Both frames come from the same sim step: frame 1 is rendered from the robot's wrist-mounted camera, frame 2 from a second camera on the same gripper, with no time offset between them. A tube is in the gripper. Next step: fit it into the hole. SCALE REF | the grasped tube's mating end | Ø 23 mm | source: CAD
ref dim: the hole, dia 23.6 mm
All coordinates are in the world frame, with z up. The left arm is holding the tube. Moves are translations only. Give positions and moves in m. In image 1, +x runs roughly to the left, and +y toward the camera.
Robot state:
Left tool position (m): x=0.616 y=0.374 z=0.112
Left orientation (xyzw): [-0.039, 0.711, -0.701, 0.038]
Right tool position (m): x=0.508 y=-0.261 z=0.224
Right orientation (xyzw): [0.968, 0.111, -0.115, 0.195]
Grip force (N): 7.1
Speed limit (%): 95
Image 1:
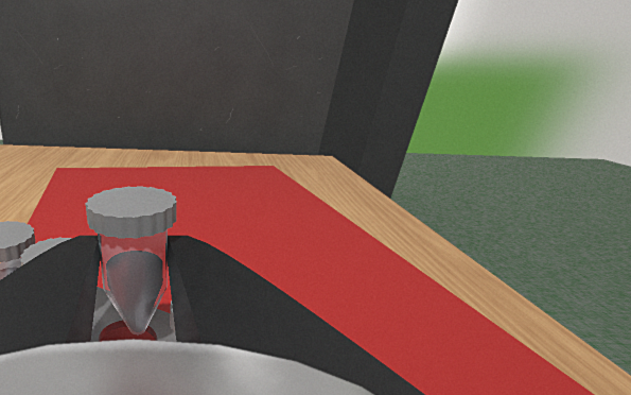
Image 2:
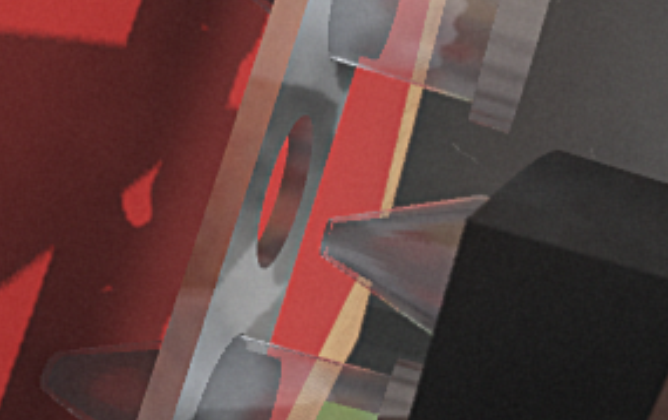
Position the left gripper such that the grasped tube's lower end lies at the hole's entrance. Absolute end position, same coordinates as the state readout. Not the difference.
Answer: x=0.620 y=0.372 z=0.105

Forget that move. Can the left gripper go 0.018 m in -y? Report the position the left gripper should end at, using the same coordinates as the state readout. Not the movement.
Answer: x=0.616 y=0.356 z=0.112
